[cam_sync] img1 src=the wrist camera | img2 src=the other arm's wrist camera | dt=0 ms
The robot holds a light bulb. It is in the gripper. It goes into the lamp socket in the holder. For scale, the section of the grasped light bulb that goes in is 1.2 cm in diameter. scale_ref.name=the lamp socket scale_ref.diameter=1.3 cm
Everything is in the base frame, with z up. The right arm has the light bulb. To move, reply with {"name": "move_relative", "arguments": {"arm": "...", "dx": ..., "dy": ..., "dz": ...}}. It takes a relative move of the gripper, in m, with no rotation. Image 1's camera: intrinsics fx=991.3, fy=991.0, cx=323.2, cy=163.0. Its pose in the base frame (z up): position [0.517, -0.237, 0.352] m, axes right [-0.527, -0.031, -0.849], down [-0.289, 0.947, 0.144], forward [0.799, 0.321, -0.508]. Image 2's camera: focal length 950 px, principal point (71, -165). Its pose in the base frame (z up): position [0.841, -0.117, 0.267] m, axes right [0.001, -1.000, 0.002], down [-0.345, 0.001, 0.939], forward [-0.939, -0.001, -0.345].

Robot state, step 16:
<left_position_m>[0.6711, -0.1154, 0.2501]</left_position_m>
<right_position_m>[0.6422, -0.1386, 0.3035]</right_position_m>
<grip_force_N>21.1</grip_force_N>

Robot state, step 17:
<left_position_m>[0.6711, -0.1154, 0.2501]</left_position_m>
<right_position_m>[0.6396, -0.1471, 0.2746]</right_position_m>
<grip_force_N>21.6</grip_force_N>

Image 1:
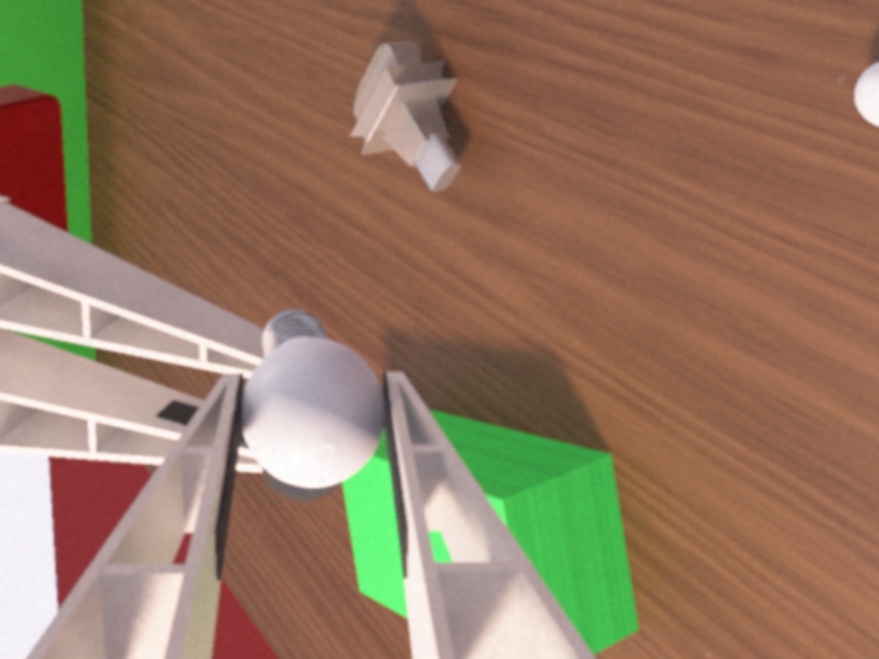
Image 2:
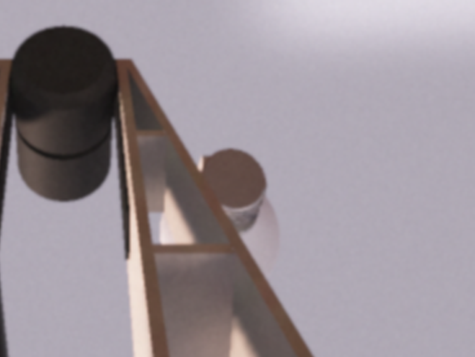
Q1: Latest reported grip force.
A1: 21.6 N

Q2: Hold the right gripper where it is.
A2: {"name": "move_relative", "arguments": {"arm": "right", "dx": 0.0000, "dy": 0.0000, "dz": 0.0000}}

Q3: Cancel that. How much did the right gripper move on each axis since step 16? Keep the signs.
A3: [-0.0026, -0.0085, -0.0289]
